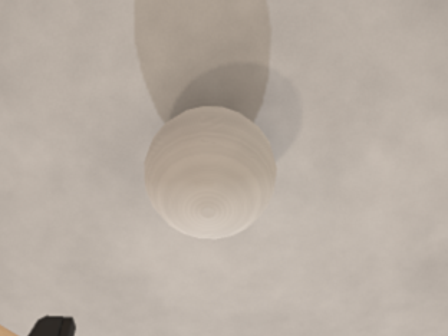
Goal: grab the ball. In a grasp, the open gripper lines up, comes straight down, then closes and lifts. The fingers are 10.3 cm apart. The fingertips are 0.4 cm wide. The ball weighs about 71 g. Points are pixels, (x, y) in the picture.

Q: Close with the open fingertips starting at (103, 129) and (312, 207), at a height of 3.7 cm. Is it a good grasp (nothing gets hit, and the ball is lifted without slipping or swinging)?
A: Yes.
